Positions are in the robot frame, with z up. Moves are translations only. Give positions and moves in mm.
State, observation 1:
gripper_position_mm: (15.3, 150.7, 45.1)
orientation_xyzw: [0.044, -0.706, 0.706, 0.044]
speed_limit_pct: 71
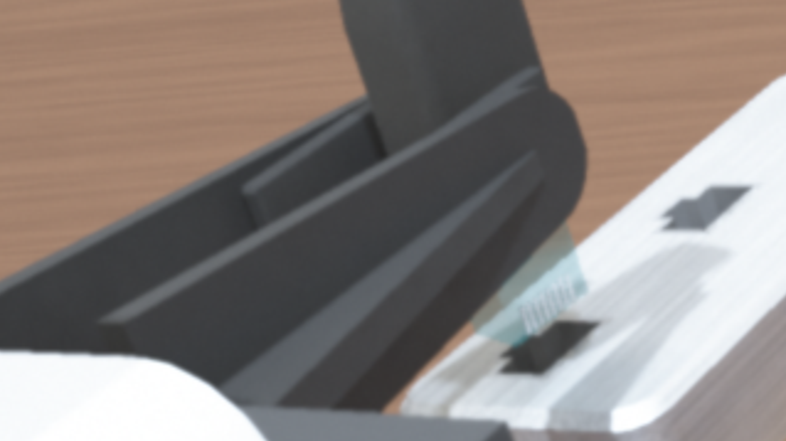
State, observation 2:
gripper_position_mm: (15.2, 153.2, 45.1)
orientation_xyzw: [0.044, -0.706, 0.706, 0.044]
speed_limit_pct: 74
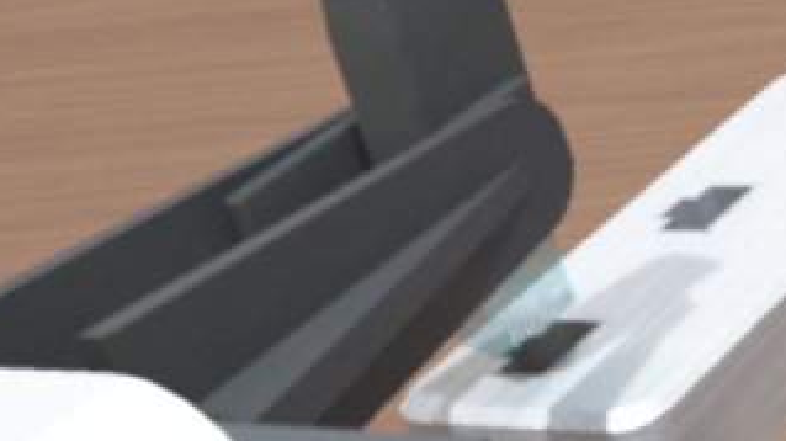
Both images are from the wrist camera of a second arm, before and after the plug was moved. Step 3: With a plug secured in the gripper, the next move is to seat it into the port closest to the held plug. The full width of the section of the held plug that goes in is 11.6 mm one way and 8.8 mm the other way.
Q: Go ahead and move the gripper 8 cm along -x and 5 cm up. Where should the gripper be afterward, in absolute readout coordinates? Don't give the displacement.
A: (-64.8, 153.2, 95.1)
